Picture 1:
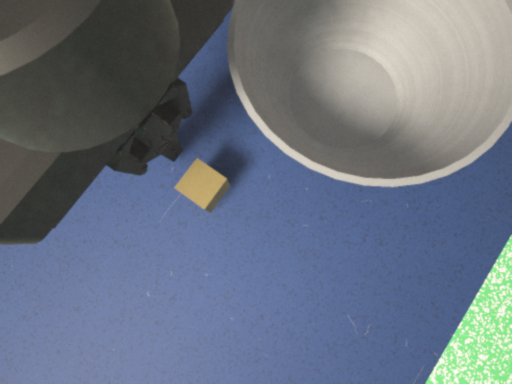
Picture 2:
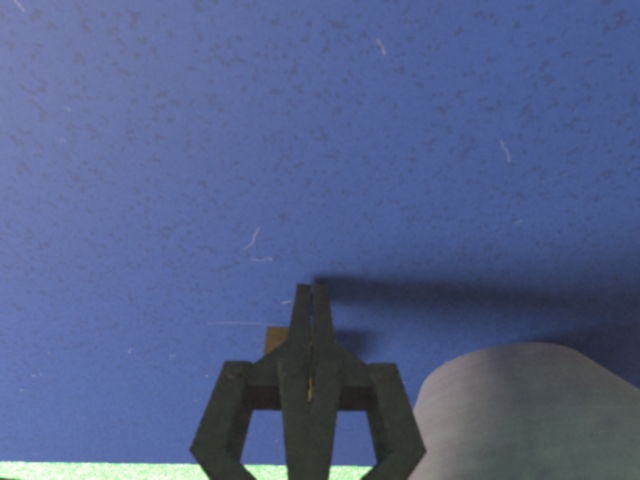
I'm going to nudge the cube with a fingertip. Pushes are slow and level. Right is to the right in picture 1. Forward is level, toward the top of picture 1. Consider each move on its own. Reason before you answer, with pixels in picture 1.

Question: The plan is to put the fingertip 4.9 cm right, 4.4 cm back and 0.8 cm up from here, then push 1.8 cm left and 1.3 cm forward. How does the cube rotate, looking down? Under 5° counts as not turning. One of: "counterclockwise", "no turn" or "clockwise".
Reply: Center of mass: (204, 186)
Path: (242, 214) to (214, 194)
The line of the push goes through the center of mass.
That leaves almost no lever to turn it.
Answer: no turn

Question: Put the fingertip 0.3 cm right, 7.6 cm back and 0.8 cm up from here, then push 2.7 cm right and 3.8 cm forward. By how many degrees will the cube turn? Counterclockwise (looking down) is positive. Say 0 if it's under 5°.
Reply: Center of mass: (204, 186)
Path: (163, 268) to (210, 204)
Looking along the push, its line passes 1.0 cm right of the center of mass.
Pushing on the right turns it counterclockwise.
Answer: 17

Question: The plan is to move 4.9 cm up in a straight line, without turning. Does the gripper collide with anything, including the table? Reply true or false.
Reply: Path of the gripper's tip: (169, 149) to (139, 117)
Height above the table: 0.5 cm to 5.4 cm
Nothing is in the way.
Answer: false
